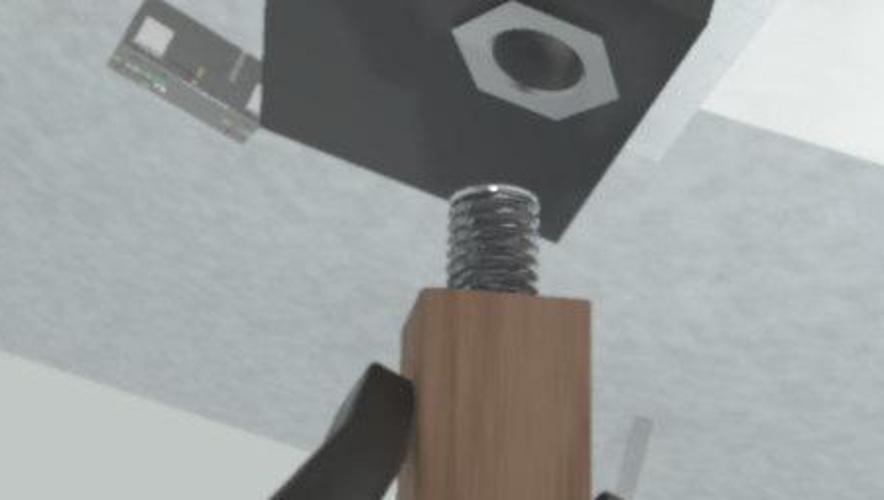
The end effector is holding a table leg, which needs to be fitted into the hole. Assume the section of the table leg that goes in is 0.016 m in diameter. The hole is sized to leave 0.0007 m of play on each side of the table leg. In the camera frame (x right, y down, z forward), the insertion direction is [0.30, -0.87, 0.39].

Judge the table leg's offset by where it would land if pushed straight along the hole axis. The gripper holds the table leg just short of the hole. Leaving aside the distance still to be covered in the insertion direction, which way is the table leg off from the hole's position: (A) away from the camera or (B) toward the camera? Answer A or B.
A
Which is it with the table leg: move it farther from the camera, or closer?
Move it closer to the camera, 1 mm.
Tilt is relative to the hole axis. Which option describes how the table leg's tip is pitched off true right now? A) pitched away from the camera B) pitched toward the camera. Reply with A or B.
B
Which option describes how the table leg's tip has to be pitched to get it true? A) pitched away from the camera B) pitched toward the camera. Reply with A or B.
A
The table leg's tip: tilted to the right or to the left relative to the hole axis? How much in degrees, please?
left, 17°
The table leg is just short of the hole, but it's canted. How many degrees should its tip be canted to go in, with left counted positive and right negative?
-17°
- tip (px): x=493, y=200
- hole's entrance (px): x=535, y=64
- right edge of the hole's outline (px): x=580, y=81
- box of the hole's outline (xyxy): [490, 31, 582, 95]
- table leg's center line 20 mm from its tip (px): x=491, y=311
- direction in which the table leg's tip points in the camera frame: [0.01, -0.96, 0.29]
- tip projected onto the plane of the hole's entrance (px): x=540, y=69
